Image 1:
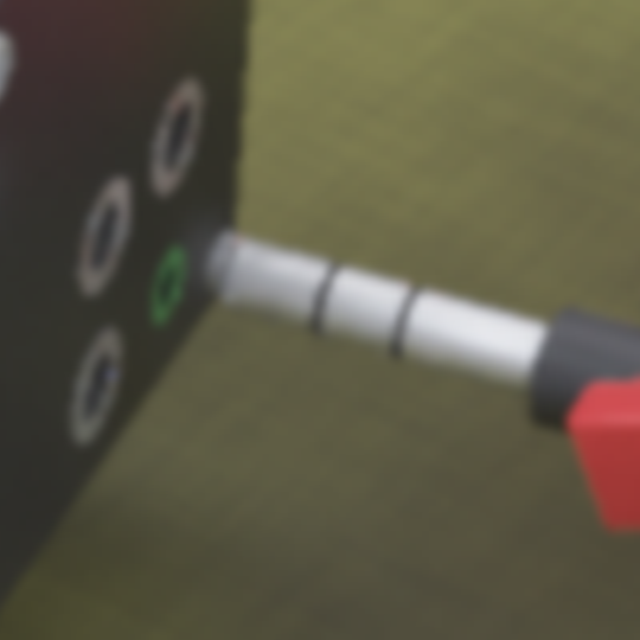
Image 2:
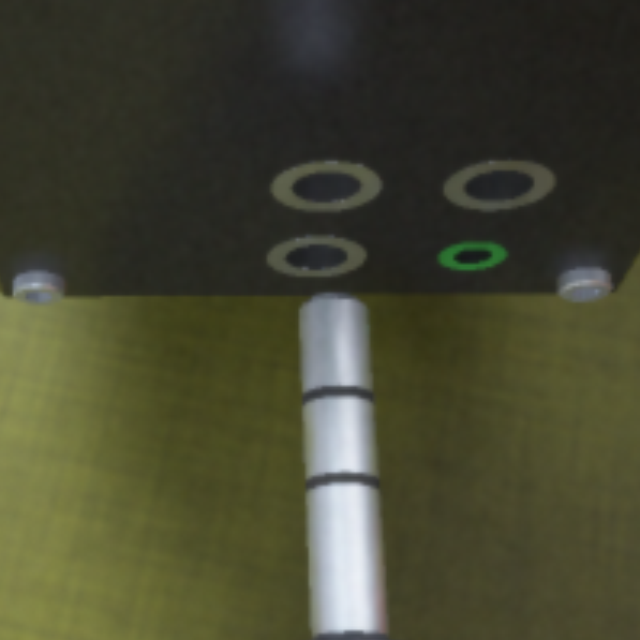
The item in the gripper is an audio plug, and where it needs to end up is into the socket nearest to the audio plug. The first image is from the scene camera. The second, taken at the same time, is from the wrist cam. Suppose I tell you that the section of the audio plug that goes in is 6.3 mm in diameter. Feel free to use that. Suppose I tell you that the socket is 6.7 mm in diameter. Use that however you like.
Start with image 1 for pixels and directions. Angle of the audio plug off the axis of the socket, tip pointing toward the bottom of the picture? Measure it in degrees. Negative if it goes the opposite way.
0
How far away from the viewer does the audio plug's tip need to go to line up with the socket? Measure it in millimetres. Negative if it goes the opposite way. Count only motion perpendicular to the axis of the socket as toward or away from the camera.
0.0
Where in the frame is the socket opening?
(104, 236)
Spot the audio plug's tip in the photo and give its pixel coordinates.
(229, 271)
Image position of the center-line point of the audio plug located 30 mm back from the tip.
(550, 365)
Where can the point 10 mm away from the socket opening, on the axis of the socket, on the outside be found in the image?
(209, 266)
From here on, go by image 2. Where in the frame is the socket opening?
(326, 186)
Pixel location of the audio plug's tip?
(332, 301)
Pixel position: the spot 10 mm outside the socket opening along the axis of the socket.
(331, 283)
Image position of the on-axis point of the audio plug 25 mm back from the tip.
(347, 585)
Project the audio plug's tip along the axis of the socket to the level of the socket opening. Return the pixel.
(326, 186)
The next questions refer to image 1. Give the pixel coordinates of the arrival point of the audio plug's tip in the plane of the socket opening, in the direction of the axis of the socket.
(104, 236)
